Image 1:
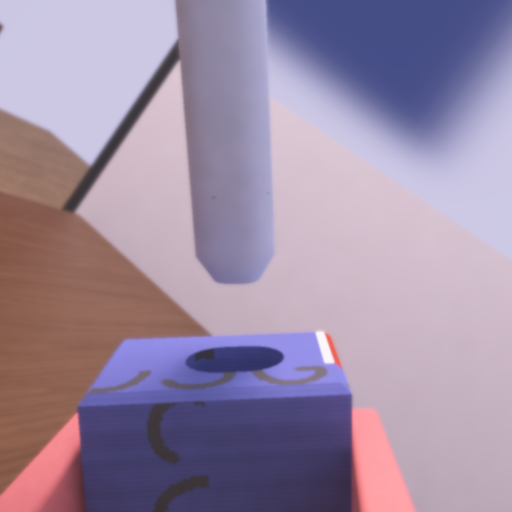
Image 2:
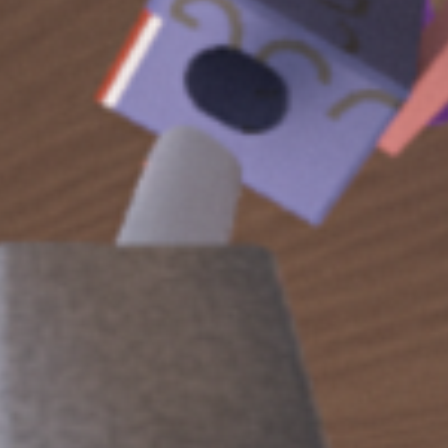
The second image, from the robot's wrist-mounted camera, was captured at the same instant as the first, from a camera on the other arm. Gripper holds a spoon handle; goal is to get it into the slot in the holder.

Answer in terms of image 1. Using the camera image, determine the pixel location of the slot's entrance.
[235, 358]

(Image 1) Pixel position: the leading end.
[236, 277]

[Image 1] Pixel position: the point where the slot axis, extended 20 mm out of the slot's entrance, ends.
[229, 228]

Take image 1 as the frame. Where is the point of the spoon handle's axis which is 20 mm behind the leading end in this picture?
[229, 150]

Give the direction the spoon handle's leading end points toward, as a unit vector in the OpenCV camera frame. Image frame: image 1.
[0.02, 0.95, 0.32]

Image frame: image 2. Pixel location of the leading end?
[200, 154]

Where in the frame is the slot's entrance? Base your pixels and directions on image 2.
[236, 90]

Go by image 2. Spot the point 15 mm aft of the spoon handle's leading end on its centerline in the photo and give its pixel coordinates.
[187, 198]

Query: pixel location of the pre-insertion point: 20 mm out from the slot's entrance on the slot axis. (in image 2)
[209, 160]

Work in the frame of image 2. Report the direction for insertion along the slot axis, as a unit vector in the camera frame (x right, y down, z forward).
[0.32, -0.64, 0.70]

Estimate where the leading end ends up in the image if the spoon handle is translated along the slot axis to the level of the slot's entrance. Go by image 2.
[216, 114]

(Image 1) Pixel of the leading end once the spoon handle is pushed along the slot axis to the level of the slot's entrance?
[239, 347]

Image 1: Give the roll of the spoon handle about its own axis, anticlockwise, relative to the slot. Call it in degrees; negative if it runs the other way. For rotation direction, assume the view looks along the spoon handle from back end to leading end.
-8

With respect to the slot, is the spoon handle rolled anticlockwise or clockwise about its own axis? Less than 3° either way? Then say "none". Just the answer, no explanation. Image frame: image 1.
Clockwise

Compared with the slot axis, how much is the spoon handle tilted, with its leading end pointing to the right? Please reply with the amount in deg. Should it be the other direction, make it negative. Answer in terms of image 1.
1

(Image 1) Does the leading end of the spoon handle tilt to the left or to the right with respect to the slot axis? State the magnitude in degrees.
1° right

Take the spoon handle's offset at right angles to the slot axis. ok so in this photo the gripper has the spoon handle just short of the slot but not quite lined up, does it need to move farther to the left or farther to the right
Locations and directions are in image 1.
farther to the left

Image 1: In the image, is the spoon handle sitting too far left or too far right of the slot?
Right

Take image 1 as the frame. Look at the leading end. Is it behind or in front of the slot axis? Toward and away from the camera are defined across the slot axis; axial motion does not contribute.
Behind

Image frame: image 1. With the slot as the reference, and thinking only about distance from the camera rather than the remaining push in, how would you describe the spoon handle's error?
Further from the camera than the target

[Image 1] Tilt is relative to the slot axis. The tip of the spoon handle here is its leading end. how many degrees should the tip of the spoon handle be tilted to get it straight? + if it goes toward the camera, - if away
+9°

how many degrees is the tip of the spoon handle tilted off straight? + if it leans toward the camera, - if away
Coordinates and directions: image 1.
-9°

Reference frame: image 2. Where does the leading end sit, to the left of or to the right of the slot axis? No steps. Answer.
Left

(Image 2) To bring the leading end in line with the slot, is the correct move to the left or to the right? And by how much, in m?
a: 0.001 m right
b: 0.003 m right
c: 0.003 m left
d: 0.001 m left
a
